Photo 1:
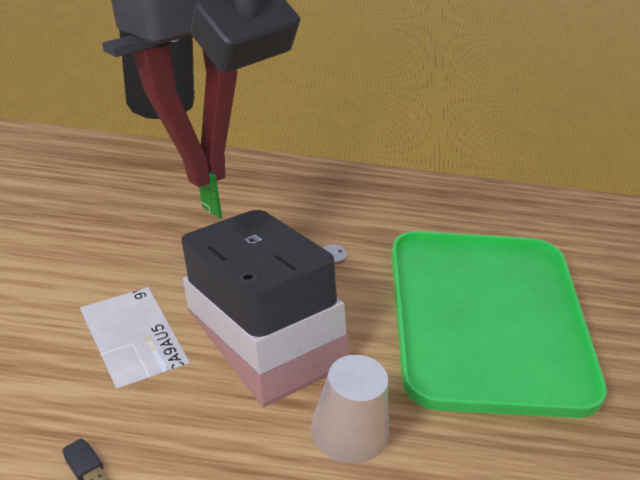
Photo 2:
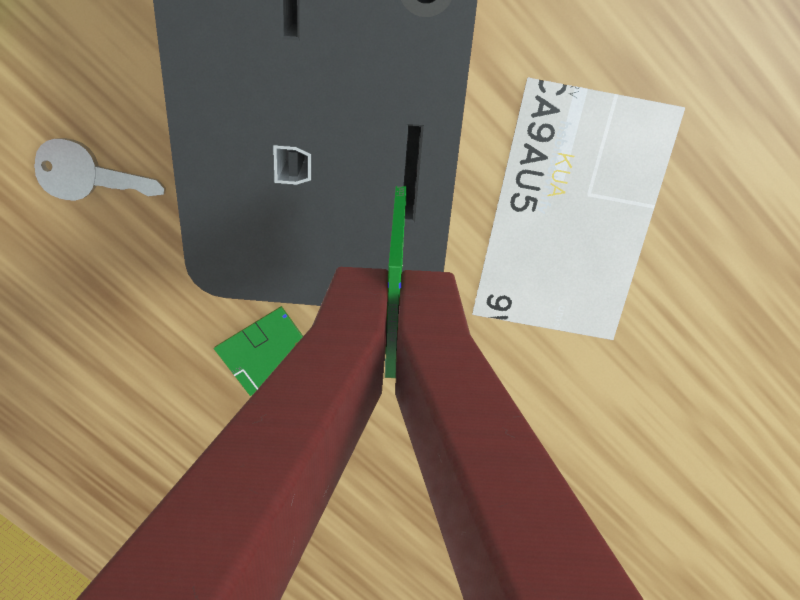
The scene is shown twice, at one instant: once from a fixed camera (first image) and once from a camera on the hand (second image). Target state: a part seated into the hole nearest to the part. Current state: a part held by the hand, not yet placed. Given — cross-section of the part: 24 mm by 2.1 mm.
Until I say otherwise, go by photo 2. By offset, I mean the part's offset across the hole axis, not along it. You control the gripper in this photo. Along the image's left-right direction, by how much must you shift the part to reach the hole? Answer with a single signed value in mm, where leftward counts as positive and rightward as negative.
-1.5 mm

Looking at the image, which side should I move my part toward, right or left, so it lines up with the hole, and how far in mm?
Right, 1.5 mm

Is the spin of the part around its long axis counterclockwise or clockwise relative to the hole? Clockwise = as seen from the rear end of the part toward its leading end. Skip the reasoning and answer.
counterclockwise

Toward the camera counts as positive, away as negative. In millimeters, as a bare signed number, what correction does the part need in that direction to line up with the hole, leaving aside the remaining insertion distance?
1.1

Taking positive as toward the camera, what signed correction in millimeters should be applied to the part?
+1.1 mm
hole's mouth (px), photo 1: (216, 252)
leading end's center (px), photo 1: (212, 212)
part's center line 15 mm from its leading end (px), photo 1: (209, 193)
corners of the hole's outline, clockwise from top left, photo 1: (206, 247), (210, 245), (227, 258), (223, 260)
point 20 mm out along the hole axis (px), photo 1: (213, 227)
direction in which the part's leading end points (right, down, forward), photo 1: [0.08, 0.87, 0.49]
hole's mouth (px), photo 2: (410, 175)
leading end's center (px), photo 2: (398, 238)
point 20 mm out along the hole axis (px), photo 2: (407, 211)
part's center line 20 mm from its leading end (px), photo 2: (395, 288)
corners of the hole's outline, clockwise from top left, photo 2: (408, 126), (421, 127), (412, 220), (400, 219)
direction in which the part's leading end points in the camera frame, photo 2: [0.04, -0.55, 0.83]
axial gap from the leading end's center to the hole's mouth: 30.5 mm
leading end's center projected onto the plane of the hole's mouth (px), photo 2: (404, 179)
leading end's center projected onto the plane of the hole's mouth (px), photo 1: (218, 251)
